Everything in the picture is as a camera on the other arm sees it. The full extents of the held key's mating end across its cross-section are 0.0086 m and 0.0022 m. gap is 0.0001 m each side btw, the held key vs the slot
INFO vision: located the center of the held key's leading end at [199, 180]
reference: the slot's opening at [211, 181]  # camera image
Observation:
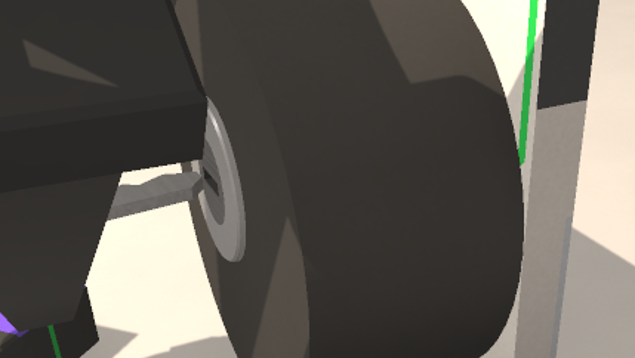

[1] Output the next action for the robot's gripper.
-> Swing the held key's rear end 2 deg up in the image and 5 deg away from the camera, pivoting on its tip. Roll it 2 deg counterclockwise, as seen from its rear end. Shift the held key 1 mm down in the image and 4 mm towards the camera. Then push it straight in.
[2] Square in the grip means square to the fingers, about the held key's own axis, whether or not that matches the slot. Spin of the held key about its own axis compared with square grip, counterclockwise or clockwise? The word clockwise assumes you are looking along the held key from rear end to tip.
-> counterclockwise
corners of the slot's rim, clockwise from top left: [202, 165], [217, 183], [219, 197], [204, 179]
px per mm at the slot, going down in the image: 6.2
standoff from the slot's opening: 1 mm
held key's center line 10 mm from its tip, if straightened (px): [141, 191]
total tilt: 5 deg
